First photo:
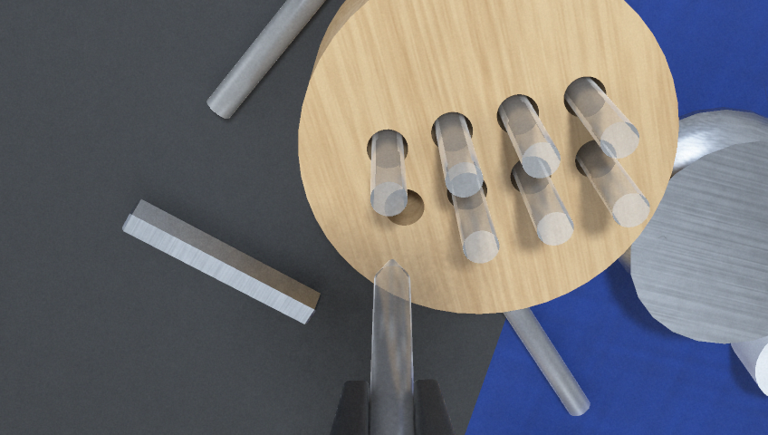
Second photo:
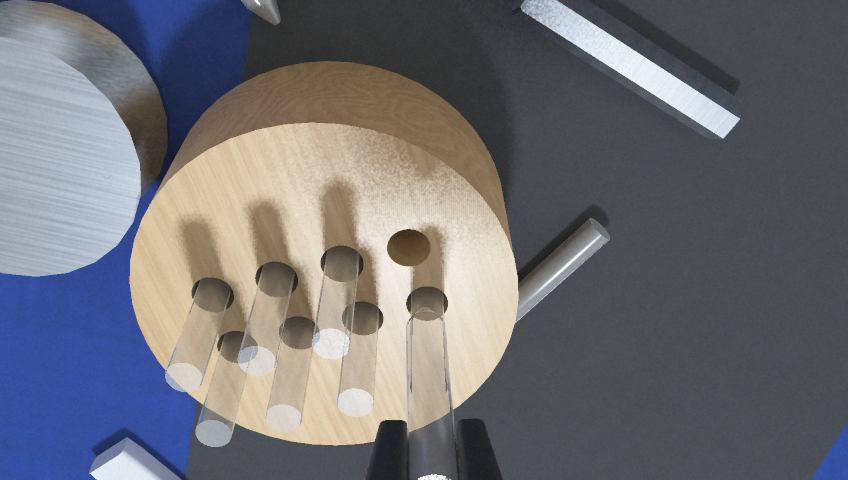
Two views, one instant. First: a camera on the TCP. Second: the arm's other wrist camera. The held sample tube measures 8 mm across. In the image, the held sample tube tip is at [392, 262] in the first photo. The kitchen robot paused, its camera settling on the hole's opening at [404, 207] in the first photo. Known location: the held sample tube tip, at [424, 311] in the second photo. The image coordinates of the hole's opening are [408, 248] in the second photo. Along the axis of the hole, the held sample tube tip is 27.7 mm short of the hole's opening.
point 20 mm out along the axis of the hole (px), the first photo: [406, 242]
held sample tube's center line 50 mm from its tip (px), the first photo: [391, 423]
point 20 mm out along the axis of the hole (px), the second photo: [408, 295]
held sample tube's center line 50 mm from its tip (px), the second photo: [432, 466]
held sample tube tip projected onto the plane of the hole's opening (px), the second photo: [423, 242]
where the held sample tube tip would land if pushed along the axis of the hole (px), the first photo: [390, 212]
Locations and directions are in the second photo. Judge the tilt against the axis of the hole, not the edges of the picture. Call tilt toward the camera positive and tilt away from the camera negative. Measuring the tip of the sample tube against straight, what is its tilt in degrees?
-6°
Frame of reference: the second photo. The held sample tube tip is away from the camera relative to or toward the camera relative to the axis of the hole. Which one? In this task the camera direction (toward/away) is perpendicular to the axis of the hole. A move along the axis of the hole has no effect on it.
toward
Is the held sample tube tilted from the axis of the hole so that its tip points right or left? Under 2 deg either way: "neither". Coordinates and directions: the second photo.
neither
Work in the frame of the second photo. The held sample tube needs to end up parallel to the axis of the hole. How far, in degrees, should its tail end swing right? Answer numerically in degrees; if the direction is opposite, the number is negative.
-1
